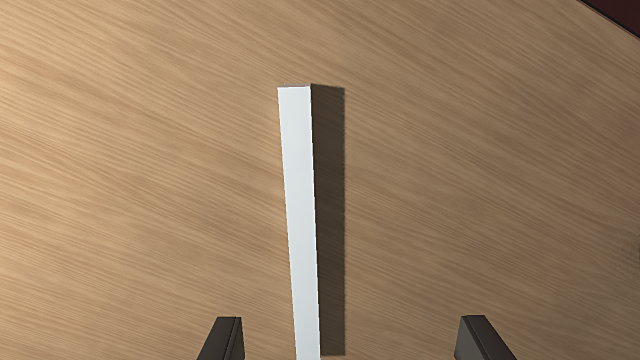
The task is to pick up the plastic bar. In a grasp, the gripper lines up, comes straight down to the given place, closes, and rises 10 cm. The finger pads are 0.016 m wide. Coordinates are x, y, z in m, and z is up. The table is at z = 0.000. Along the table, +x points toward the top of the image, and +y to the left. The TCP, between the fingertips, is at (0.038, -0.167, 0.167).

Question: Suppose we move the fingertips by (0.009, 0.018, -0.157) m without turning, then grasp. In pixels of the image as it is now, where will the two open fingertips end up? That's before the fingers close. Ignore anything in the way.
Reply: (260, 153) and (351, 153)

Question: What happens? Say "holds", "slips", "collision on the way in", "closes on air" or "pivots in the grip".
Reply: holds

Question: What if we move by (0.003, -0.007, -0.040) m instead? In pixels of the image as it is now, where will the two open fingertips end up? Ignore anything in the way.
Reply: (278, 252) and (437, 252)

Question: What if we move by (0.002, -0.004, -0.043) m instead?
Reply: (272, 250) and (428, 249)
